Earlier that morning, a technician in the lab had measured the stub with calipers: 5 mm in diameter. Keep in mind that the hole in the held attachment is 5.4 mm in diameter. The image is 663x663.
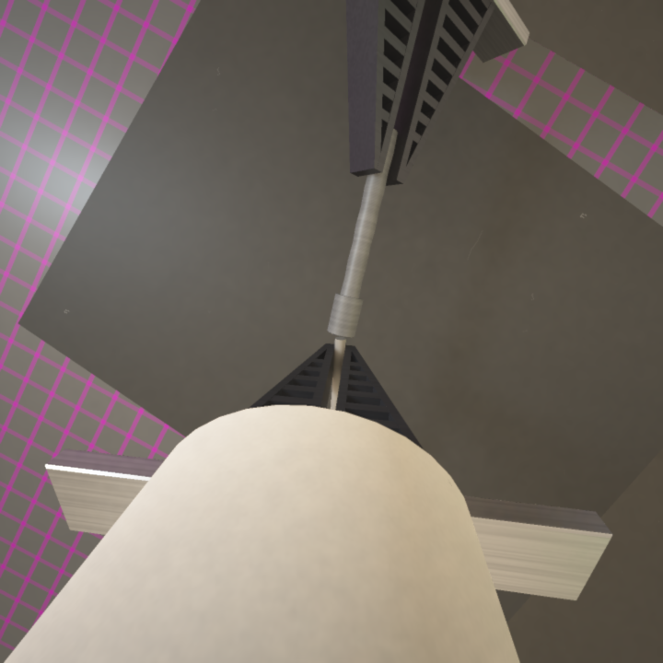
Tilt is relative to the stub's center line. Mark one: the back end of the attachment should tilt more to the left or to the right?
left
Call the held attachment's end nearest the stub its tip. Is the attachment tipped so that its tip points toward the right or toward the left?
Its tip points toward the left.
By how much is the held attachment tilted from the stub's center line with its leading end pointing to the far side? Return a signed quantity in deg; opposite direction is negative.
-6
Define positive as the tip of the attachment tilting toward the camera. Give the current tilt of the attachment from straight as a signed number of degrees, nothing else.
6
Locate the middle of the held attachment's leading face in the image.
(340, 333)
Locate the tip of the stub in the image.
(340, 338)
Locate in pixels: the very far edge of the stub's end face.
(340, 336)
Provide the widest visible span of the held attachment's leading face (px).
28 px
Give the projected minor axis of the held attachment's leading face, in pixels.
5 px
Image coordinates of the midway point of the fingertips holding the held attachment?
(376, 178)
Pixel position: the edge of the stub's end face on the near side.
(340, 340)
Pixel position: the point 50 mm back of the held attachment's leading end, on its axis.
(366, 224)
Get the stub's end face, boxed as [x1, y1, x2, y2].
[335, 336, 345, 340]
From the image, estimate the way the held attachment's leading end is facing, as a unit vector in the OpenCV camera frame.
[-0.22, 0.96, 0.17]
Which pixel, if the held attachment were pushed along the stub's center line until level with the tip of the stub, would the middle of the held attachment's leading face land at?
(340, 338)
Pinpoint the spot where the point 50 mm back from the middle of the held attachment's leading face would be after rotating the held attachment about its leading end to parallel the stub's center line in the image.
(348, 220)
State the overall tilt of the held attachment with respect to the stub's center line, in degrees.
11 degrees
